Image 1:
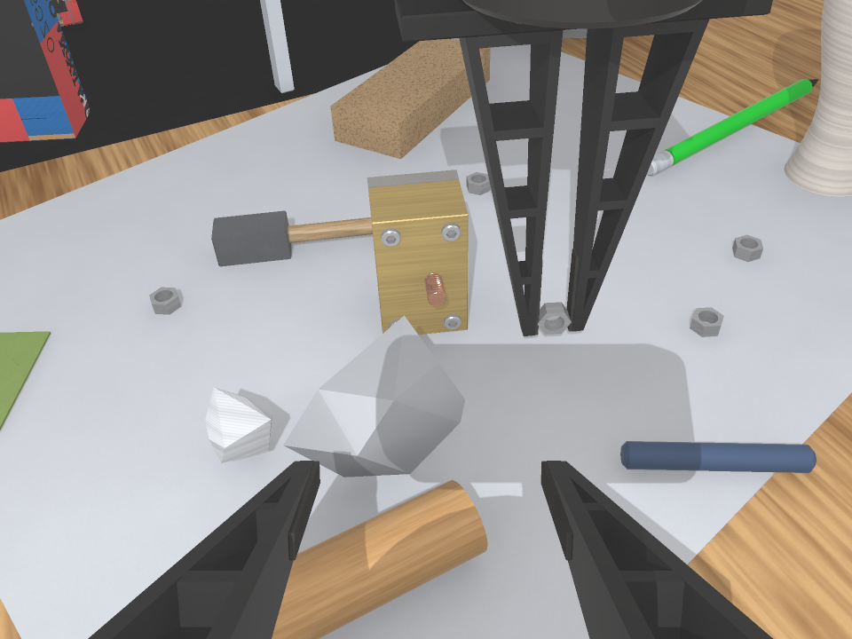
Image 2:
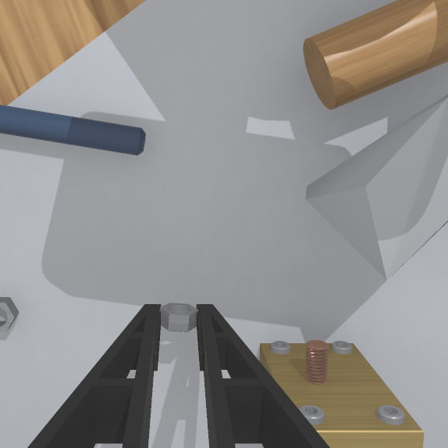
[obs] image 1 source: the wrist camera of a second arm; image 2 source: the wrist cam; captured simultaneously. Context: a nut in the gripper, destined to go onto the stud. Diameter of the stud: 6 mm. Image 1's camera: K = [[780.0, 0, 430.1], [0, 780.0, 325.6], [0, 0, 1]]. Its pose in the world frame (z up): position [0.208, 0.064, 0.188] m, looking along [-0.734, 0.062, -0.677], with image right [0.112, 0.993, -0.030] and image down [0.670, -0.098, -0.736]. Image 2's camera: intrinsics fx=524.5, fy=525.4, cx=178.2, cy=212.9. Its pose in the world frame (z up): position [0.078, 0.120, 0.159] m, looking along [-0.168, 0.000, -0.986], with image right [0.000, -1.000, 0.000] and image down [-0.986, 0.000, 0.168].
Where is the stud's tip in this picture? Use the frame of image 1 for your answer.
[437, 299]
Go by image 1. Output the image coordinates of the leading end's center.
[551, 312]
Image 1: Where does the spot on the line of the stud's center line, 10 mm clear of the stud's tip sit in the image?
[440, 320]
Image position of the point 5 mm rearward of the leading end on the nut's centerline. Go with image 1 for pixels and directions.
[554, 323]
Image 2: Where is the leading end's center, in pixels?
[178, 325]
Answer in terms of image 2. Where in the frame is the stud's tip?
[317, 344]
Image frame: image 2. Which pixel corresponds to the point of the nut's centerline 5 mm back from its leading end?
[179, 309]
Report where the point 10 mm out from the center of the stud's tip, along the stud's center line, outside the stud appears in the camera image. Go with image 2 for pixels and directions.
[319, 308]
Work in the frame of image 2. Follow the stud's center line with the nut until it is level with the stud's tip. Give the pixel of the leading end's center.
[178, 330]
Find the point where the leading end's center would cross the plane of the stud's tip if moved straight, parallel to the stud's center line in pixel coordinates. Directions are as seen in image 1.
[550, 309]
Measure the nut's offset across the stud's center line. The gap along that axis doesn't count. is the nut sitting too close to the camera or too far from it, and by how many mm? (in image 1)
too far from the camera, 17.2 mm
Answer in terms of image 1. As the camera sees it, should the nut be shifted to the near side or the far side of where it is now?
the near side
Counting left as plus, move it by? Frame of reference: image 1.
34.9 mm
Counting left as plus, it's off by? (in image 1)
-34.9 mm
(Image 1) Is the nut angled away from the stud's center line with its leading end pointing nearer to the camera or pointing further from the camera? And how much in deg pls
0°
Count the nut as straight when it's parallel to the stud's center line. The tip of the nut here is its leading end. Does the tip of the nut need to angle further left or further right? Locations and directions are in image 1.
Further left
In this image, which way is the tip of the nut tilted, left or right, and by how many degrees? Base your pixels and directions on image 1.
Right, 4 degrees
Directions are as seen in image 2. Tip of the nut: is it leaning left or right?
Left.
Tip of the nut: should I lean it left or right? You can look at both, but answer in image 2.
Right.
